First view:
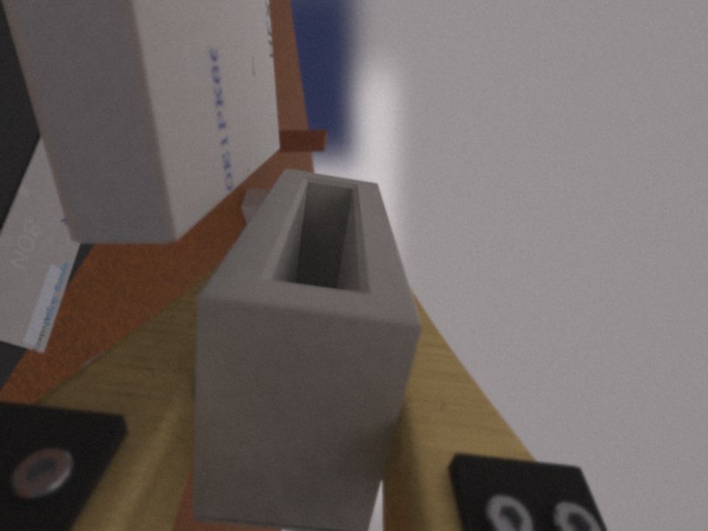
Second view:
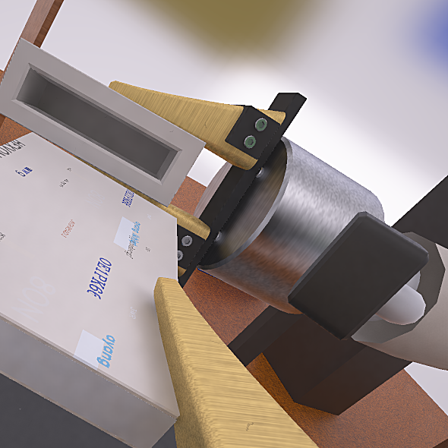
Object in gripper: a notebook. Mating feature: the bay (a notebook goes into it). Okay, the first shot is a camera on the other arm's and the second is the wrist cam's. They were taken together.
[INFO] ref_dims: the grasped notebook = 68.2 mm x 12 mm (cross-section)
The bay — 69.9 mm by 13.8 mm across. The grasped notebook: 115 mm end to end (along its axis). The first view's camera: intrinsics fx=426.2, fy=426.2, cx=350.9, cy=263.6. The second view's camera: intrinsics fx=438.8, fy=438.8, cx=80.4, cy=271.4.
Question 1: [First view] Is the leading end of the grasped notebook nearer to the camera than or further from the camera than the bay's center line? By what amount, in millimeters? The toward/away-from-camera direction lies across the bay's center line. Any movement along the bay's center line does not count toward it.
Nearer, 11 mm
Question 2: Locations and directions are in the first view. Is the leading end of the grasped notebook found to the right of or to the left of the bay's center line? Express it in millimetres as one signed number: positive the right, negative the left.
-23
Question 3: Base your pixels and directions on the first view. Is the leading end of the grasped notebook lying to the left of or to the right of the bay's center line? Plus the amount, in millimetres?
Left, 23 mm
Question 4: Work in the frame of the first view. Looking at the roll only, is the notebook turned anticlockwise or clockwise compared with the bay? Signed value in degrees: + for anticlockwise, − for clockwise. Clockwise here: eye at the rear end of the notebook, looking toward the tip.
-2
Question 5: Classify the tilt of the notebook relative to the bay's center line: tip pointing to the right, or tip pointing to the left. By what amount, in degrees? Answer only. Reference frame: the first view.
Right, 10°
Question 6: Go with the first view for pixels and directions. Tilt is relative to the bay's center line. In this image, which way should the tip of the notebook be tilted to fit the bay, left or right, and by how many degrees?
Left, 10 degrees
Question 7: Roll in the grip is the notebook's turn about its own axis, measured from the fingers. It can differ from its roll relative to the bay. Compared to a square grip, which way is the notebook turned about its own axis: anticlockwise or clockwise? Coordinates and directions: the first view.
Clockwise
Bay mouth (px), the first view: x=326, y=214
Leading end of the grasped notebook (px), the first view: x=216, y=178
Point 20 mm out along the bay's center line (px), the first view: x=339, y=123
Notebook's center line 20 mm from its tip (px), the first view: x=200, y=59
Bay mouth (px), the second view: x=96, y=125
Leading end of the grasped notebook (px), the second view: x=98, y=187
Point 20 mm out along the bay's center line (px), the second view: x=91, y=122
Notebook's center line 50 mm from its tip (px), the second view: x=73, y=226
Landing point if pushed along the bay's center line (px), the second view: x=99, y=186
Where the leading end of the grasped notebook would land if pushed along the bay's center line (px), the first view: x=215, y=218
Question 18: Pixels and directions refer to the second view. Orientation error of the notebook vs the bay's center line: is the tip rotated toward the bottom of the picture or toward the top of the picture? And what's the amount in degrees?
Up, 9°
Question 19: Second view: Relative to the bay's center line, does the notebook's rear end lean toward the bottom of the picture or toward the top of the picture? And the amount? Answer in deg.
Down, 9°
